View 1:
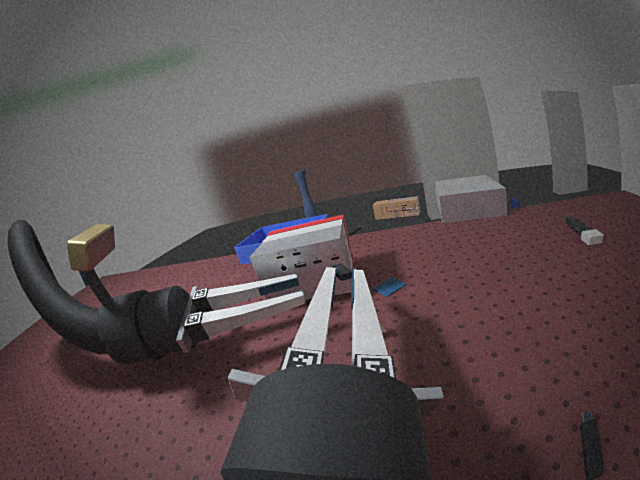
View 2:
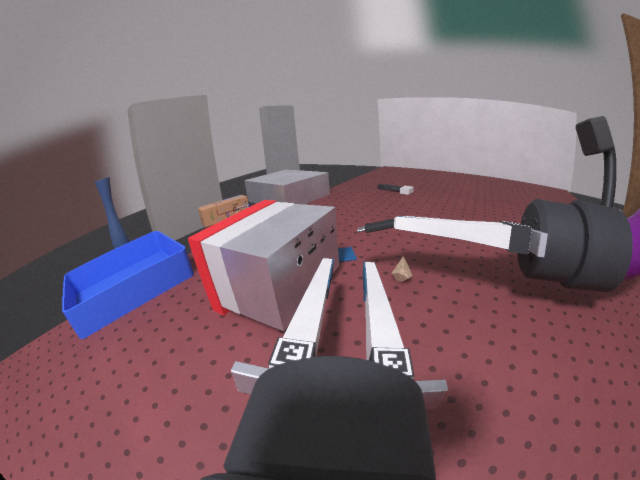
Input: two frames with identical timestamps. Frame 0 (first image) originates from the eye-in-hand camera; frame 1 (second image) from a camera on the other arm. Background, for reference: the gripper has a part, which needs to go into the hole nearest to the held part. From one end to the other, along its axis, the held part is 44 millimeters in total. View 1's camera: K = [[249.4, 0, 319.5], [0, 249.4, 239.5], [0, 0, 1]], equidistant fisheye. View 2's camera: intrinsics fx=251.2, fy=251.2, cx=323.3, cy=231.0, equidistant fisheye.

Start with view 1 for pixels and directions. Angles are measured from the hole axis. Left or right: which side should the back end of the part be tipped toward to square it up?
Left
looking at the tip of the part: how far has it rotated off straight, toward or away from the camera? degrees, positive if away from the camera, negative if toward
+17°
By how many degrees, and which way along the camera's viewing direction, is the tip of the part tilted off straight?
17° away from the camera
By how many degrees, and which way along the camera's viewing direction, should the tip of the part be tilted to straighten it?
17° toward the camera
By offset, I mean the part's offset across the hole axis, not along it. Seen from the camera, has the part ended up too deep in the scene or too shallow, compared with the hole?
Too shallow
